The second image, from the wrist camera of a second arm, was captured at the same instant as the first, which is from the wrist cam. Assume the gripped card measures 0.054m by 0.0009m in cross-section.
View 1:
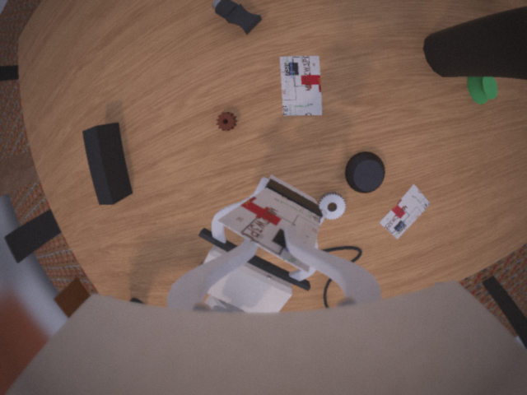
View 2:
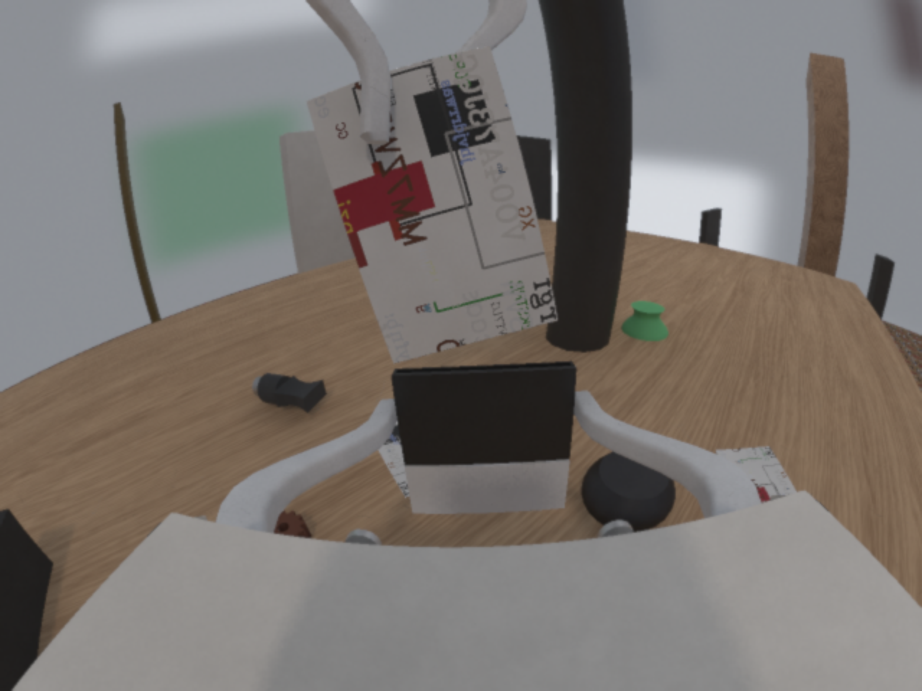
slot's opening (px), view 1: (294, 203)
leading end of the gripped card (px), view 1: (293, 202)
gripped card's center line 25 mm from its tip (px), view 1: (287, 211)
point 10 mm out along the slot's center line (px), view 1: (295, 206)
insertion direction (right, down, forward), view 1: [0.09, -0.25, 0.96]
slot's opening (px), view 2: (483, 367)
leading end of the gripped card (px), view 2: (475, 341)
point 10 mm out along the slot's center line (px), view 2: (482, 337)
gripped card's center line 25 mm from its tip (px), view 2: (453, 266)
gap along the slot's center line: 8.2 mm
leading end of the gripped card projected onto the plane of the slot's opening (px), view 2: (476, 366)
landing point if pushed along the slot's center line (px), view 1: (293, 200)
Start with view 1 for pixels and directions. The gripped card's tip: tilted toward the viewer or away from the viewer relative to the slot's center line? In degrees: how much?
away, 3 deg
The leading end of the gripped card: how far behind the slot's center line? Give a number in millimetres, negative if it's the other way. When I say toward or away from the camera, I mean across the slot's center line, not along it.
-2.8
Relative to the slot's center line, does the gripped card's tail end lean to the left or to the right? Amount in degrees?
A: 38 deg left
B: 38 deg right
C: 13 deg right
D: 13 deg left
D
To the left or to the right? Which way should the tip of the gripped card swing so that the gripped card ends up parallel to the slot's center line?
left
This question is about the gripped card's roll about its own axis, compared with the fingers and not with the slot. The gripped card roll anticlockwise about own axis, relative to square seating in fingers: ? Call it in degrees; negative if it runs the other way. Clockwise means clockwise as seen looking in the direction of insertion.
-28
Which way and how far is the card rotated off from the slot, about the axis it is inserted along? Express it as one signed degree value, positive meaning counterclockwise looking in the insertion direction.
+4°
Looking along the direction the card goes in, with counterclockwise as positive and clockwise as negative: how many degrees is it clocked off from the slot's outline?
4°
